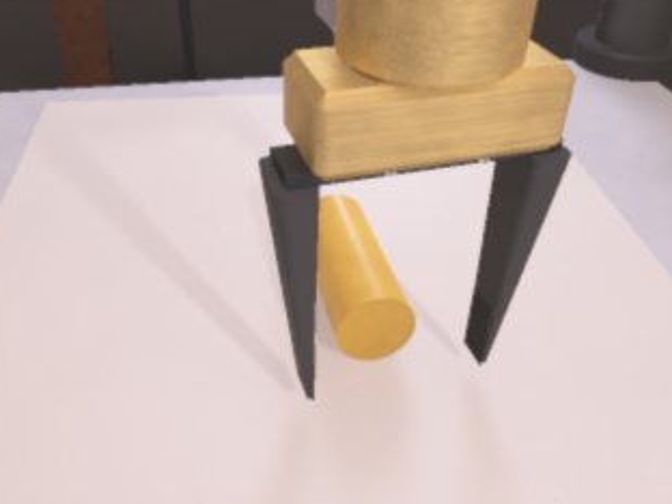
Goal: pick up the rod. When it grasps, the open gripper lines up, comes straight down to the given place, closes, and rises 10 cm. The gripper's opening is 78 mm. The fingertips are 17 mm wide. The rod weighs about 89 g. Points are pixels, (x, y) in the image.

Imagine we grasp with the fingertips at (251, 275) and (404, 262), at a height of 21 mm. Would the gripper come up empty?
No
